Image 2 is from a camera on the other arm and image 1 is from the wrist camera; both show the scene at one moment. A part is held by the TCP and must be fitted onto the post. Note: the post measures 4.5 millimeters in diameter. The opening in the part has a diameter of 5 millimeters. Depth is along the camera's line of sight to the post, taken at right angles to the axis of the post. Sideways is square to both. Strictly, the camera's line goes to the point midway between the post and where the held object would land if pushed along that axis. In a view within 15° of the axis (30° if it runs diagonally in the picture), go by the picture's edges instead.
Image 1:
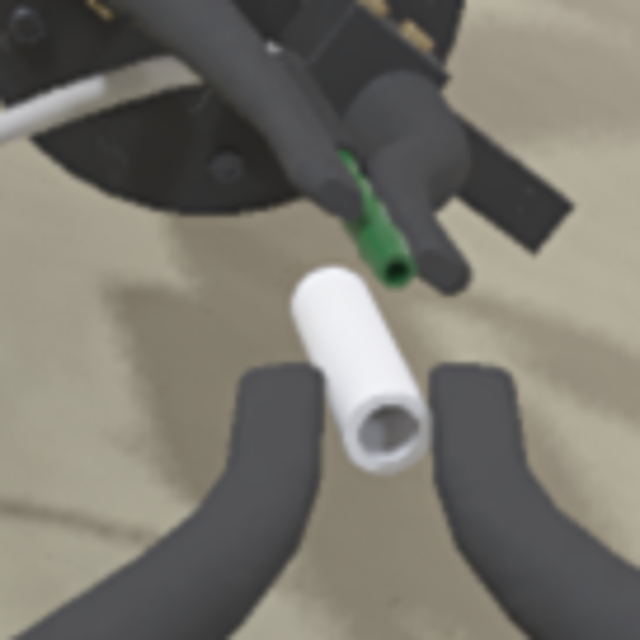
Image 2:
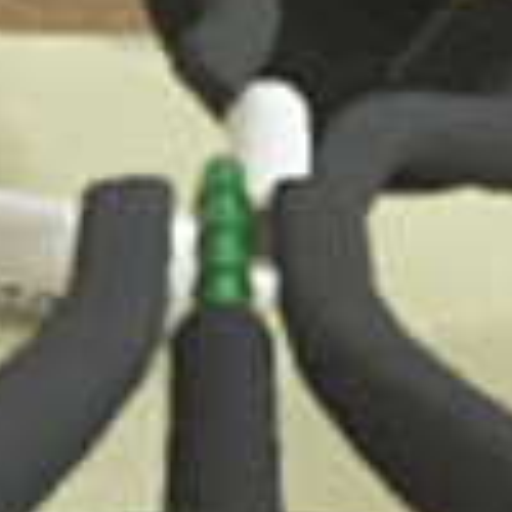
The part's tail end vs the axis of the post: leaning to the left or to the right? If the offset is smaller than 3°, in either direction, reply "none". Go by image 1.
none

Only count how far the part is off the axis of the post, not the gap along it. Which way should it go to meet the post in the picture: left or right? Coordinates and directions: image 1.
Right

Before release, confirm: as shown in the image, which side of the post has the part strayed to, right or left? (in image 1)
Left

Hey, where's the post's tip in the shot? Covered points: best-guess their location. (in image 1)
(396, 271)

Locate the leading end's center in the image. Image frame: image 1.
(330, 304)

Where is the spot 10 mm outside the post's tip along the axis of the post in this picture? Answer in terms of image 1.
(423, 314)

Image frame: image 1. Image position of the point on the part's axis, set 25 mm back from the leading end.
(387, 429)

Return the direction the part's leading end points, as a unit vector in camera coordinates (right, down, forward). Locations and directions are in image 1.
[-0.21, -0.43, 0.88]

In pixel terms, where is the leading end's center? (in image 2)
(267, 234)

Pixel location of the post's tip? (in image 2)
(222, 175)

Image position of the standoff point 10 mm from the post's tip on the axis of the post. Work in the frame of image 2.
(222, 126)

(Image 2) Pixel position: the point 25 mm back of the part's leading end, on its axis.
(265, 122)

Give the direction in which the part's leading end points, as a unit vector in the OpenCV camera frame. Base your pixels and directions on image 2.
[-0.01, 0.39, -0.92]

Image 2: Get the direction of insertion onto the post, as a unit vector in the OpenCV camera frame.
[0.00, 0.41, -0.91]

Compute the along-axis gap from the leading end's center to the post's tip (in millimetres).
1.2 mm

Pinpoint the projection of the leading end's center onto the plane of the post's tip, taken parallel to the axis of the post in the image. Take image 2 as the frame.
(267, 240)

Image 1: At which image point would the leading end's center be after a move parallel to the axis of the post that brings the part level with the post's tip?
(327, 299)
